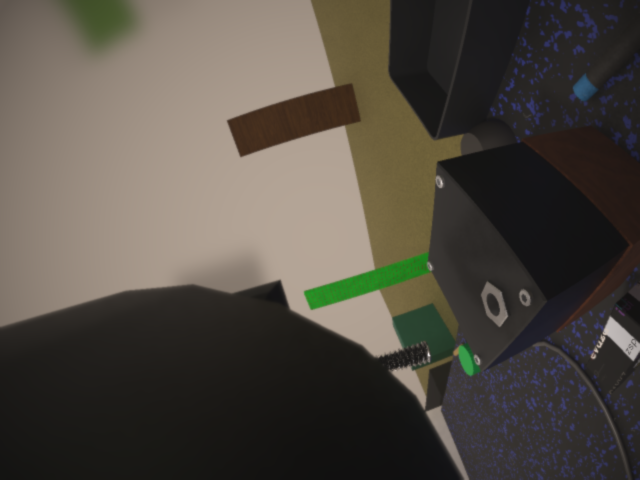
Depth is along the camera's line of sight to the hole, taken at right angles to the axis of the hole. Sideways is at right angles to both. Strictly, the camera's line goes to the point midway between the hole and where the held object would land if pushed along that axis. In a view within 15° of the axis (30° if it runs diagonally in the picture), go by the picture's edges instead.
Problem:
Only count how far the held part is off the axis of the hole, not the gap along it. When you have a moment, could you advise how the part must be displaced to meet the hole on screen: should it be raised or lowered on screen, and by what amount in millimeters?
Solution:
Raised, 6 mm
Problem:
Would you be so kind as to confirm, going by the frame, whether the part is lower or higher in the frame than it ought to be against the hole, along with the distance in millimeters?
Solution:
Lower, 6 mm
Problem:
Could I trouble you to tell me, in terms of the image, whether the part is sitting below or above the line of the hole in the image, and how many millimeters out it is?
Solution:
Below, 6 mm
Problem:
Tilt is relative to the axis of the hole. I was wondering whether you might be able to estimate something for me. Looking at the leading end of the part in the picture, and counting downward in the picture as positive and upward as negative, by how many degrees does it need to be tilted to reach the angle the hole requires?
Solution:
-3°
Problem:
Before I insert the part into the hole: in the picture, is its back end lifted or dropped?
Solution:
Lifted
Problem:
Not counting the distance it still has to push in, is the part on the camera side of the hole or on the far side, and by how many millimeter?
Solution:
On the far side, 7 mm.
